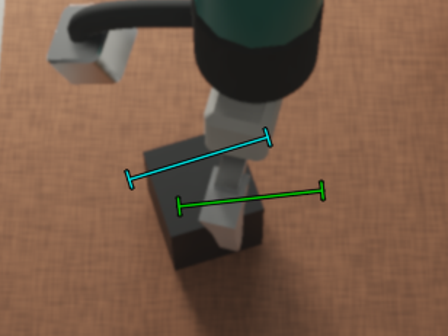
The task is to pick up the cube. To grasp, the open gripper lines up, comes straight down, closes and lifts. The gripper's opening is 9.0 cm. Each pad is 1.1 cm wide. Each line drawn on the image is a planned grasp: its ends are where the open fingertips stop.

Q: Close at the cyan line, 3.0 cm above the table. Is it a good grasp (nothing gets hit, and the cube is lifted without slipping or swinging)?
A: Yes
